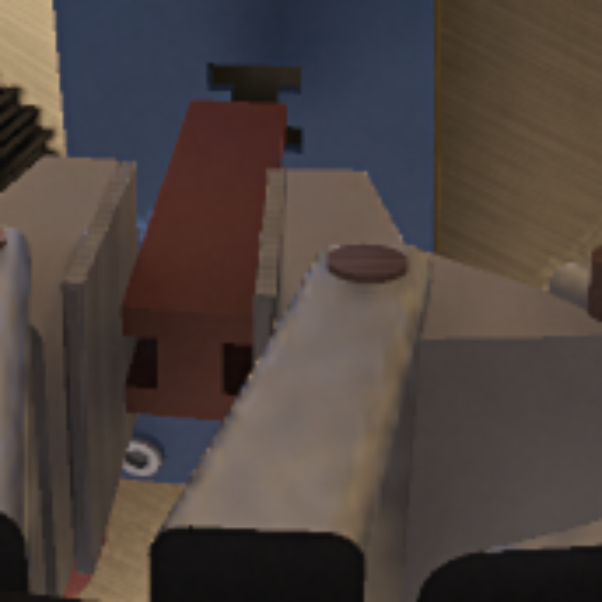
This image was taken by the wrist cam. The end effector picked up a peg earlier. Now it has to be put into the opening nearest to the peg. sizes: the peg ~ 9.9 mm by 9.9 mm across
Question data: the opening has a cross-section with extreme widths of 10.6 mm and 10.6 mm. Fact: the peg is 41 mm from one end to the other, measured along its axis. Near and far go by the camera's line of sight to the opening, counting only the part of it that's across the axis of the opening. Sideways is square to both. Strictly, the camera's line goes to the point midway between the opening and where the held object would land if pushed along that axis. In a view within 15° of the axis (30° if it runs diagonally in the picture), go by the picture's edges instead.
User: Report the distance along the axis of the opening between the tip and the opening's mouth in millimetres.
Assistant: 10.1 mm
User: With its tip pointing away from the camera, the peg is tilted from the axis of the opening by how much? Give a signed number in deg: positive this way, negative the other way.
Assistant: 2.5
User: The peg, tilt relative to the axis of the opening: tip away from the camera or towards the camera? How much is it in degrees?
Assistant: 2.5° away
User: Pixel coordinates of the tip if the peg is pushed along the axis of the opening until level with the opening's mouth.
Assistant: x=255, y=108
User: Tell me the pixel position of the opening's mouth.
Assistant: x=254, y=109
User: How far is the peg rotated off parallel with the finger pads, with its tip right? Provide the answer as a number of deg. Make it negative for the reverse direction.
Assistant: 1.5
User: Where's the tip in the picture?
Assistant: x=238, y=145
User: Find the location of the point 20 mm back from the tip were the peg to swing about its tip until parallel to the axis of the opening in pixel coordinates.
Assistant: x=195, y=235
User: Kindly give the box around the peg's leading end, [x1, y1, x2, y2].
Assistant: [190, 99, 286, 189]
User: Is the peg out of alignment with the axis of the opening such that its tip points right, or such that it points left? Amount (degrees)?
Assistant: 5.3° left
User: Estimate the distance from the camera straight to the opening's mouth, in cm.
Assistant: 13.5 cm
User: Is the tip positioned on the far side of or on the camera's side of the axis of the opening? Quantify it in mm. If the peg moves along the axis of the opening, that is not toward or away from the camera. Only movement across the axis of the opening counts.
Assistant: 0.0 mm
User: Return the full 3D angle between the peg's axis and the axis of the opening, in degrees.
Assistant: 5.9
